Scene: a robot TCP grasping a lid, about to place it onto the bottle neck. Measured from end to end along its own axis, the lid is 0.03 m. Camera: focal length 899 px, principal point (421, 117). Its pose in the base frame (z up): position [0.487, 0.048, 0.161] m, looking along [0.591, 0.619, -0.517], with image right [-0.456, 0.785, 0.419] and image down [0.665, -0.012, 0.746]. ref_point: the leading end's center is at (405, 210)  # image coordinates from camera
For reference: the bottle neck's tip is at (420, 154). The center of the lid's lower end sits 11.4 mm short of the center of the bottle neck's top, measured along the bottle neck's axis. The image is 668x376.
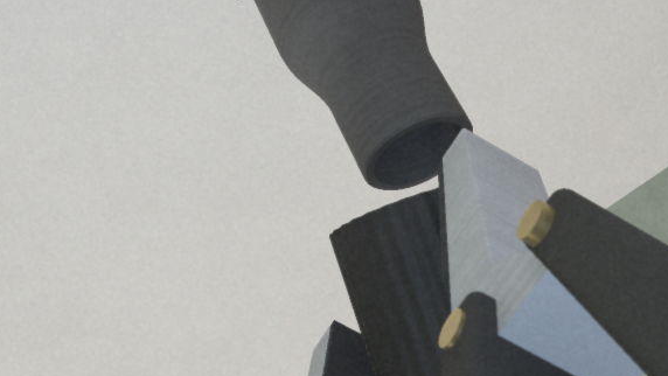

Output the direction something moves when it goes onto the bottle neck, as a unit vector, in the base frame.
[0.00, 0.00, -1.00]
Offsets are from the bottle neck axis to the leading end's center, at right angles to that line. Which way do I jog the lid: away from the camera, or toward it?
away
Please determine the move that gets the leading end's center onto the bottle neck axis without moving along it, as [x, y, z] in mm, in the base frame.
[-1.1, 8.8, 0.0]
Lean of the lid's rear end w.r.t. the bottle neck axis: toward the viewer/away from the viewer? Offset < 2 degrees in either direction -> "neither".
Away
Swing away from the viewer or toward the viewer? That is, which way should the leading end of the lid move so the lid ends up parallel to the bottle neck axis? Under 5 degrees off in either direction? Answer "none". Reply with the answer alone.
Away
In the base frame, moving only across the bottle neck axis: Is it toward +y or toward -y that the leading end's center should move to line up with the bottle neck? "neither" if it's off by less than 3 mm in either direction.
+y
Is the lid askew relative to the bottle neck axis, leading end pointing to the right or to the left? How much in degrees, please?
8 degrees right
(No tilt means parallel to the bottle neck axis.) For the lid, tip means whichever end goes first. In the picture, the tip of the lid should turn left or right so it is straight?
left
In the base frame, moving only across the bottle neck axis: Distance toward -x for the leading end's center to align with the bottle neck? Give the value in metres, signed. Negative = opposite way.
0.0011
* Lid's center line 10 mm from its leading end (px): (424, 264)
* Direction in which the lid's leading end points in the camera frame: [-0.34, -0.91, 0.22]
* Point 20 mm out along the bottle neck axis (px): (467, 242)
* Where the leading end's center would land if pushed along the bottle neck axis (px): (379, 160)
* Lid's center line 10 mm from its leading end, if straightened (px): (429, 257)
